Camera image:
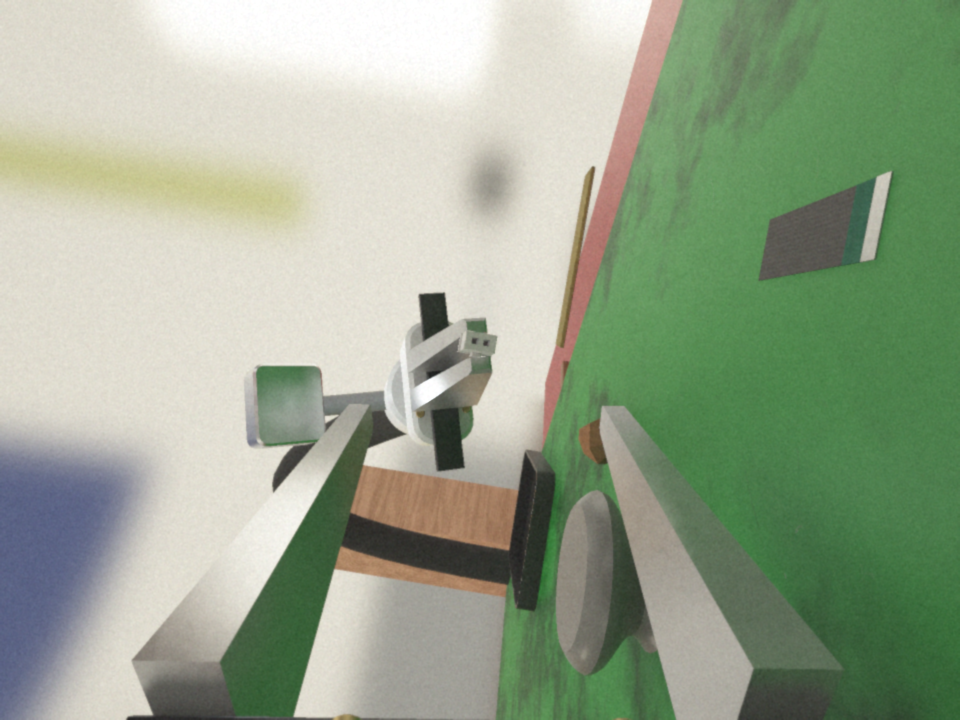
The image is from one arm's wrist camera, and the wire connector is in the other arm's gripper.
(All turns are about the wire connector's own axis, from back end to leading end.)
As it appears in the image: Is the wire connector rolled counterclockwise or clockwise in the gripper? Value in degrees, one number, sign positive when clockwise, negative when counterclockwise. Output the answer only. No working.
15.3
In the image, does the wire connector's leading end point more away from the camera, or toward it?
Toward
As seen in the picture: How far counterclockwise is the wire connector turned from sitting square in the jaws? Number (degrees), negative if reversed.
-15.3
